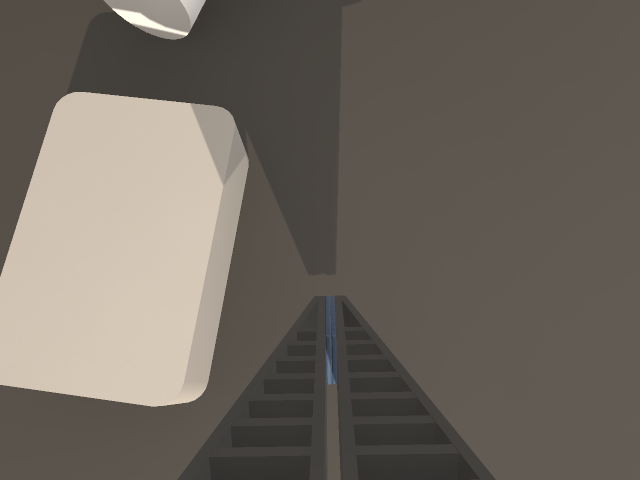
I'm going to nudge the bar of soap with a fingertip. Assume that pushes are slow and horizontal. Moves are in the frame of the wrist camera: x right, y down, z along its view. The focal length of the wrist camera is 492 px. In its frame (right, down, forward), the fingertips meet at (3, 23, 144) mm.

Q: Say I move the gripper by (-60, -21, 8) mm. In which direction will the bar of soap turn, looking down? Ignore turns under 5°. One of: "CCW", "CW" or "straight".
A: straight
